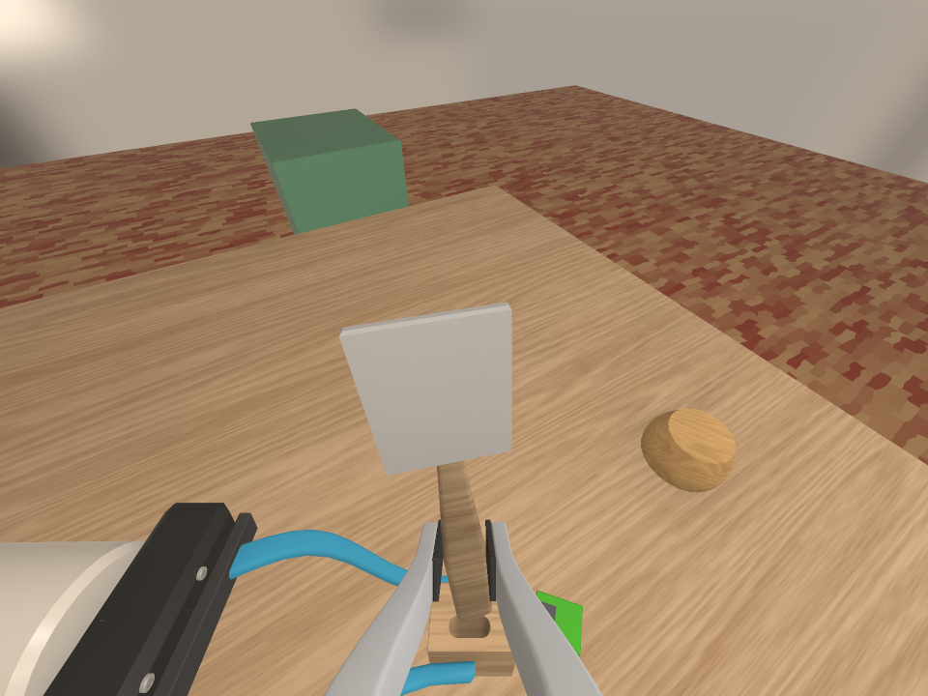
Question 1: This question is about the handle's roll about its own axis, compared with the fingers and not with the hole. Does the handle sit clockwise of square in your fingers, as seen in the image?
No
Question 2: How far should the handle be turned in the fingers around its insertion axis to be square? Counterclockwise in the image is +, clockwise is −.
-10.0°
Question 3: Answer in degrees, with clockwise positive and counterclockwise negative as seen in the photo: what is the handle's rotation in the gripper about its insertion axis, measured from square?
-10.0°
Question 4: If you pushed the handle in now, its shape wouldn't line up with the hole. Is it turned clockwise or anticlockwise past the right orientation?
It's turned anticlockwise past it.
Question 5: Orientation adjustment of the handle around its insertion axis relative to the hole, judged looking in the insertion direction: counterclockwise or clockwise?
clockwise
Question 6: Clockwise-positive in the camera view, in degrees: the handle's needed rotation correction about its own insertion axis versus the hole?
10.0°
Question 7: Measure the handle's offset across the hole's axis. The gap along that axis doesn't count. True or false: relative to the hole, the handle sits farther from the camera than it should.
True
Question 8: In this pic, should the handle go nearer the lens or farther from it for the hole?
Nearer
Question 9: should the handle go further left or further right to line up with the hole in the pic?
further left
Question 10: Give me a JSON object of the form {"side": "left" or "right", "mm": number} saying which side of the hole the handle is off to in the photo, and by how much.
{"side": "right", "mm": 2.1}
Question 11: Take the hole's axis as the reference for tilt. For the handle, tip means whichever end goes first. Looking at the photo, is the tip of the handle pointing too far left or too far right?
It's pointing too far right.
